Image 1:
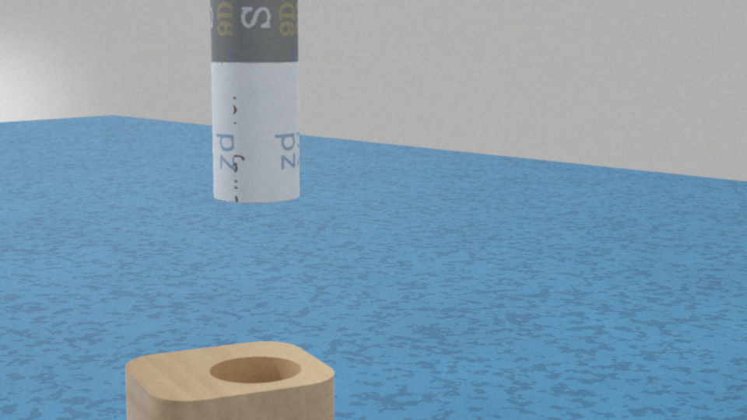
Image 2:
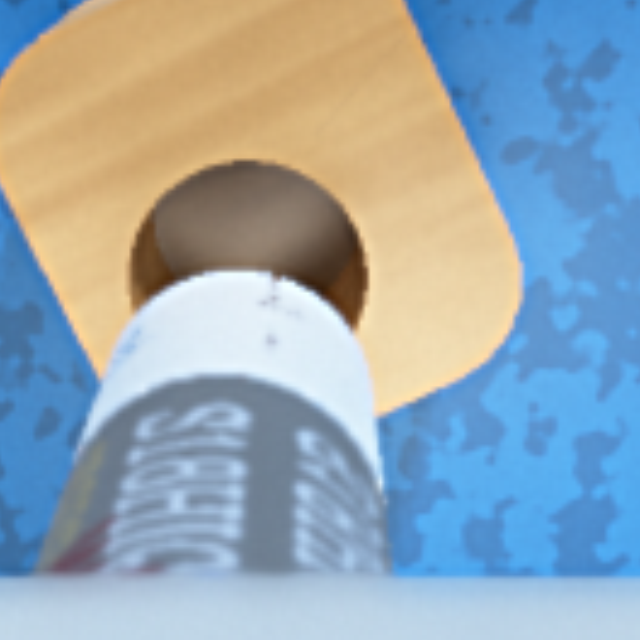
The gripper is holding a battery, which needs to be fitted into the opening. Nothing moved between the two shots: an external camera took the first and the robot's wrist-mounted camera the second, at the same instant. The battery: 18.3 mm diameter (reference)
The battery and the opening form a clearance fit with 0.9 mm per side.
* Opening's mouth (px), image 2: [247, 279]
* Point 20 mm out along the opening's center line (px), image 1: [254, 280]
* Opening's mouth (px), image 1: [255, 369]
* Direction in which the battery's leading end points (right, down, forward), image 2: [0.05, -0.27, 0.96]
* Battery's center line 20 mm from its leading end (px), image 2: [227, 486]
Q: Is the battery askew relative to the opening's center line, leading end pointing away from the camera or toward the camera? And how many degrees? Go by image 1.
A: Toward, 0.2°
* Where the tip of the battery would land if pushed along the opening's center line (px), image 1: [259, 369]
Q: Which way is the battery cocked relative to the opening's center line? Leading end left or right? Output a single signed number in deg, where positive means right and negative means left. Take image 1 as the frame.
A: 0.0
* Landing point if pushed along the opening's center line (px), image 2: [252, 288]
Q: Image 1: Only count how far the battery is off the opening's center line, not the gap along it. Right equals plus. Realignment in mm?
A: -0.8 mm
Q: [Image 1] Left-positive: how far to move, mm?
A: 0.8 mm
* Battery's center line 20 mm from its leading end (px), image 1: [255, 104]
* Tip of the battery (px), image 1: [256, 197]
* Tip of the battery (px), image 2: [237, 401]
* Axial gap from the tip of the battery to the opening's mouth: 38.1 mm
